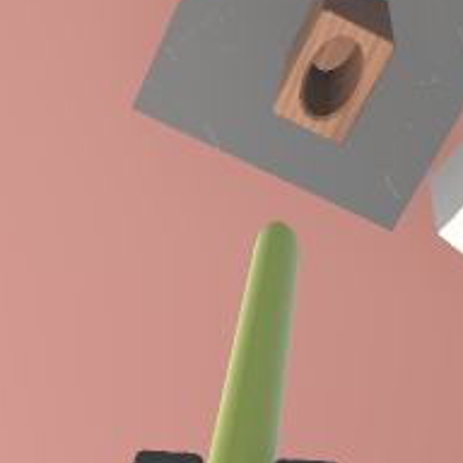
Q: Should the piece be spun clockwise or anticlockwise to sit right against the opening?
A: clockwise
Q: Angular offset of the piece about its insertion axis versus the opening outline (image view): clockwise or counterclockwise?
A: counterclockwise
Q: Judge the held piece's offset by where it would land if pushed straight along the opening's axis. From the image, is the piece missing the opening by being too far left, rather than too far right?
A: Yes
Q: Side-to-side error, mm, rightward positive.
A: -8 mm
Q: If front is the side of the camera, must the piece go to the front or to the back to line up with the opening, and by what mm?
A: To the front, 47 mm.
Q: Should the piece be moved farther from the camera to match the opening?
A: No
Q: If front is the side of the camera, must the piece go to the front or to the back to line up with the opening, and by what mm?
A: To the front, 47 mm.
